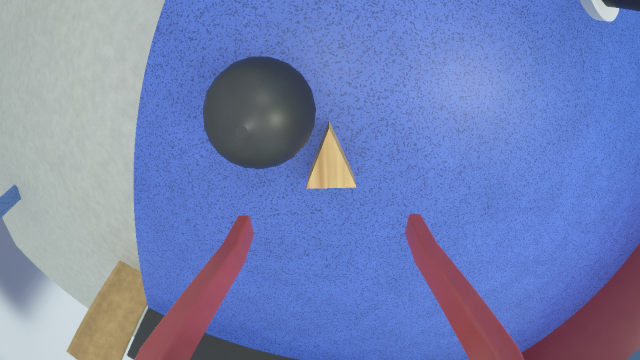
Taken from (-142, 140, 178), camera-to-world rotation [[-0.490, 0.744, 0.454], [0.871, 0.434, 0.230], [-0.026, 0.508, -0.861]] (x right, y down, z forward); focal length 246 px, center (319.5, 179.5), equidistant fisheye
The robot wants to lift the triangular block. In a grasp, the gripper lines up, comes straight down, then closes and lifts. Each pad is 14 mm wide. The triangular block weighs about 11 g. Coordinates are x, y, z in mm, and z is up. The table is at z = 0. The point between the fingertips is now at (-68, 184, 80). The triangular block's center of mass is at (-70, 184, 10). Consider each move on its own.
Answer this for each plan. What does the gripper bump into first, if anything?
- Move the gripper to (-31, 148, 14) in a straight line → The triangular block
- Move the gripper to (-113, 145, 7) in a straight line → The ball
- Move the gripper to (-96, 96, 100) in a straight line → Nothing
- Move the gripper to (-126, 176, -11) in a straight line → The ball
